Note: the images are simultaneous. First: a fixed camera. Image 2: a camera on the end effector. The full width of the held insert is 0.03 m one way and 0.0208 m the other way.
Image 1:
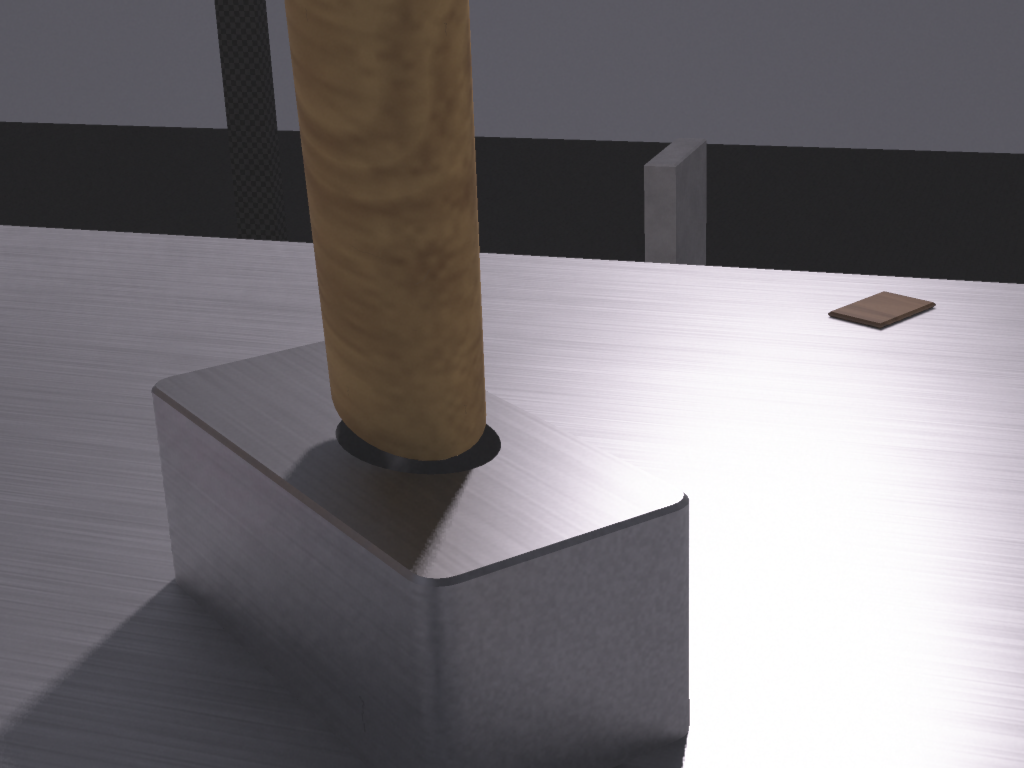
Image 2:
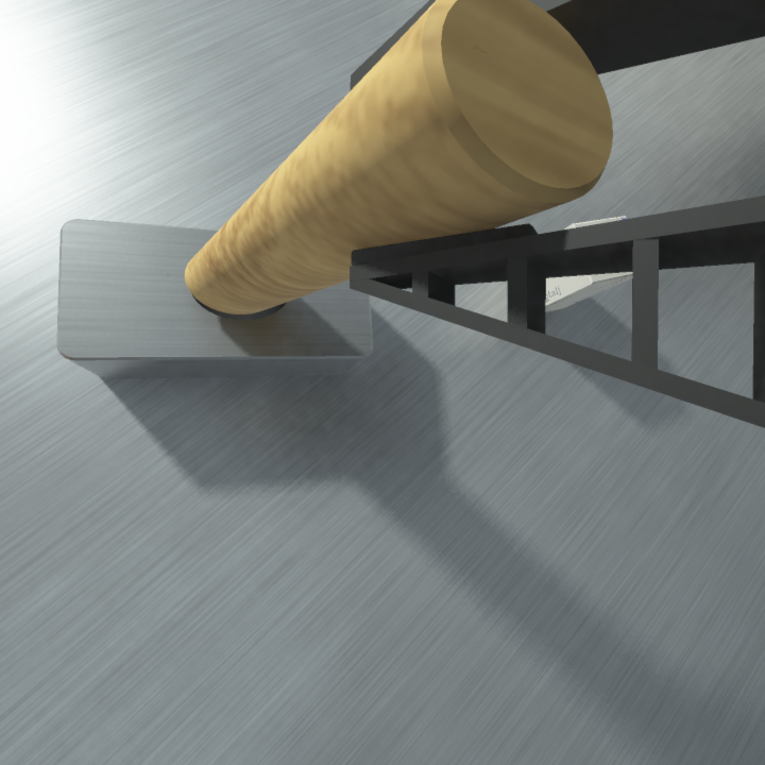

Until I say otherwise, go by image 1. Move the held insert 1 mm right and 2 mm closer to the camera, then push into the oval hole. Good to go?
Not yet. Swing the held insert's back end 18° farther from the camera, pivoting on its tip. Then make that move, and slide it straight in.
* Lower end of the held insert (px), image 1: [408, 407]
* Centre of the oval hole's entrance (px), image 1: [417, 436]
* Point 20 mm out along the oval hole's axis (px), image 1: [408, 311]
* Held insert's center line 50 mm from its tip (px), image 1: [384, 114]
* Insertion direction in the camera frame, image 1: [0.04, 0.94, 0.35]
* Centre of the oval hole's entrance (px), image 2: [241, 286]
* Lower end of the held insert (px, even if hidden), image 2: [234, 282]
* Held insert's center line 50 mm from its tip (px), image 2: [296, 244]
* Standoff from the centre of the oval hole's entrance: 4 mm
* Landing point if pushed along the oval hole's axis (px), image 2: [234, 286]
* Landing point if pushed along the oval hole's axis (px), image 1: [409, 432]
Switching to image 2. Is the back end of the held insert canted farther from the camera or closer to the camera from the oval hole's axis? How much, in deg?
Closer, 9°
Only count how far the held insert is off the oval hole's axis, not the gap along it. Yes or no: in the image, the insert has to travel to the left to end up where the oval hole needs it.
No
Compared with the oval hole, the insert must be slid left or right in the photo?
Right
